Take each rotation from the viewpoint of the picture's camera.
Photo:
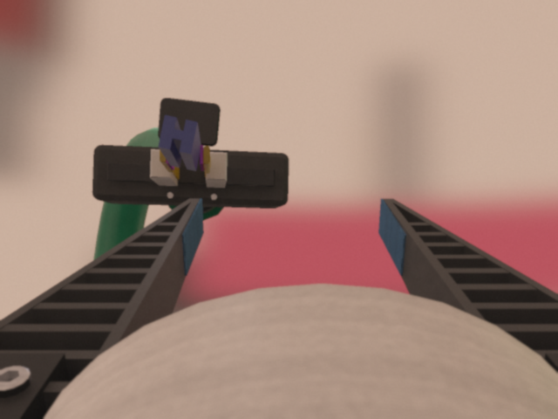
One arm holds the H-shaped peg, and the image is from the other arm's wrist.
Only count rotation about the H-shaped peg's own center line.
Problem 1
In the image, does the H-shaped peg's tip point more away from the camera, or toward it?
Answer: Toward
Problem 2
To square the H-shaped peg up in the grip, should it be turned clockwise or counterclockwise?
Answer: Counterclockwise
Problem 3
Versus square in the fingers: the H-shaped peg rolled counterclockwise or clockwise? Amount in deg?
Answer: 9.7 deg clockwise
